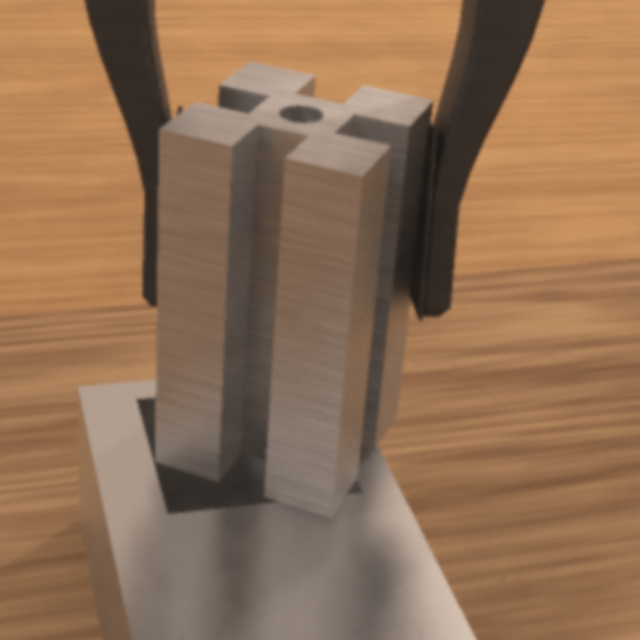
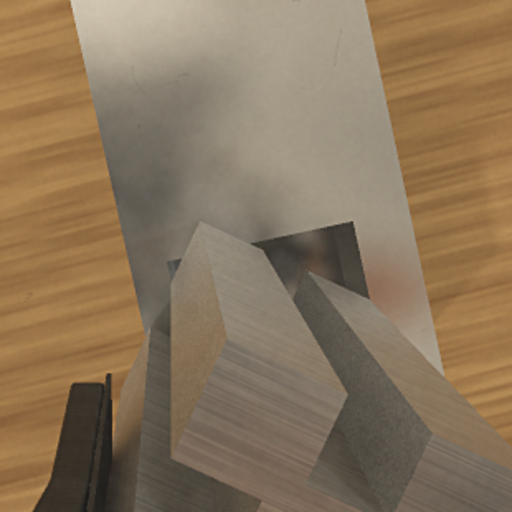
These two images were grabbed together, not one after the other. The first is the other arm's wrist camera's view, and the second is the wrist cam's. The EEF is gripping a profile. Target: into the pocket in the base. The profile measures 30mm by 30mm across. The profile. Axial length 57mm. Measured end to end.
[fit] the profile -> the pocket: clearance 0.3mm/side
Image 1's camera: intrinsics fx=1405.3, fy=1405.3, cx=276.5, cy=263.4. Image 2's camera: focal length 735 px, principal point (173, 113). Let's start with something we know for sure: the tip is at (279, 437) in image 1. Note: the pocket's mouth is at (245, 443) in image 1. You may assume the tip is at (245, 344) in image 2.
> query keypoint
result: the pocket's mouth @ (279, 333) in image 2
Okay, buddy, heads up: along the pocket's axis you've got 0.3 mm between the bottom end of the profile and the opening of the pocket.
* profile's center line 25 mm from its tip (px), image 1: (288, 306)
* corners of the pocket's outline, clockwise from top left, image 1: (136, 398), (311, 383), (363, 492), (167, 514)
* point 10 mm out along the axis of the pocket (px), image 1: (248, 392)
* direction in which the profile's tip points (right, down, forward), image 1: [-0.05, 0.87, 0.49]
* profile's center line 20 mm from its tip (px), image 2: (260, 394)
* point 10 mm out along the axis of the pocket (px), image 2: (289, 355)
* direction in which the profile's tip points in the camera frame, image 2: [0.00, -0.03, 1.00]
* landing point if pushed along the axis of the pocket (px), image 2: (244, 343)
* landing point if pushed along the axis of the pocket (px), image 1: (279, 439)
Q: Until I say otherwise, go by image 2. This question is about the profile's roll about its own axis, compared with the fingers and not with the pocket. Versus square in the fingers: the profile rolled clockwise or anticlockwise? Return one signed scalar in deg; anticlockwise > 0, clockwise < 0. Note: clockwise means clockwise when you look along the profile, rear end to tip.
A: -24
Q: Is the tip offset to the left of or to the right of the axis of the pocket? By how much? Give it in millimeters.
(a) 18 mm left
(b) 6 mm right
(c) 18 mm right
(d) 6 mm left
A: d
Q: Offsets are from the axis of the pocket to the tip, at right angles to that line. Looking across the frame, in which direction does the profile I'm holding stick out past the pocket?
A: To the left.
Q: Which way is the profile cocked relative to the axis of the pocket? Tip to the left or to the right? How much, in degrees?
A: 0°
